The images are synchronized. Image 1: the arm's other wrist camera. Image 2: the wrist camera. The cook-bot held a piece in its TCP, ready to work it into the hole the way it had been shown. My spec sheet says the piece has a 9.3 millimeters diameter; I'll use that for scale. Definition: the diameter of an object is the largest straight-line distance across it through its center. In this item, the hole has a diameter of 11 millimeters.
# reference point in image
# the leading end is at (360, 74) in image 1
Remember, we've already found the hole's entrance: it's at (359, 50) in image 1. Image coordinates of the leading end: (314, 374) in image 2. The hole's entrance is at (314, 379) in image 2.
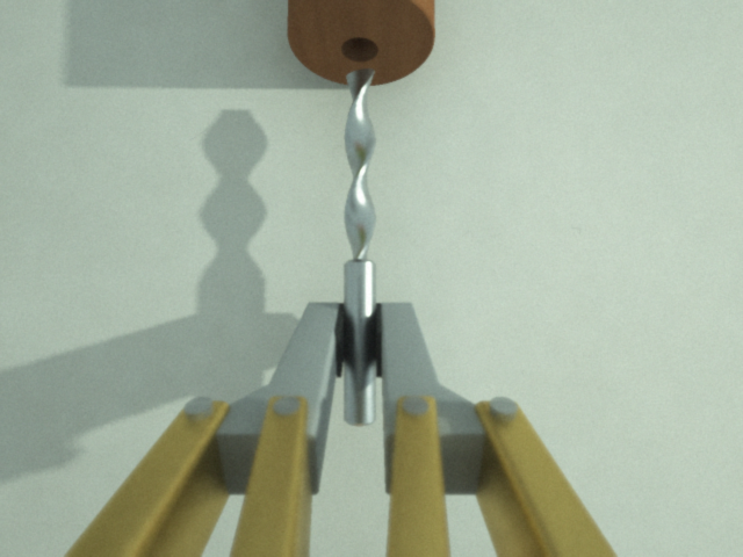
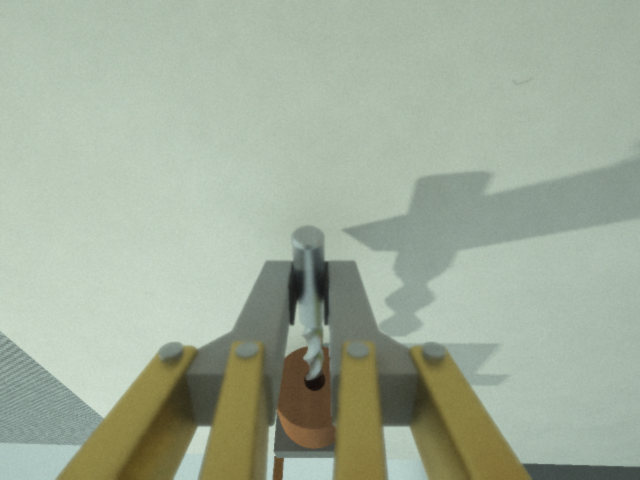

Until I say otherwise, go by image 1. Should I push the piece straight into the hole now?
Yes. It's lined up and straight, so push it straight in.
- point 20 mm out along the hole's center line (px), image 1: (359, 115)
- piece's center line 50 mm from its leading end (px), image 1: (360, 241)
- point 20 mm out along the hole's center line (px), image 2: (314, 364)
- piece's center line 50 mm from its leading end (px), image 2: (311, 325)
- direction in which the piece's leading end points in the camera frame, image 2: [0.00, 0.66, 0.75]
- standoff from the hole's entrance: 7 mm
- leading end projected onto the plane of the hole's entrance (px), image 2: (314, 379)
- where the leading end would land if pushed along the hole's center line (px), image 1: (360, 50)
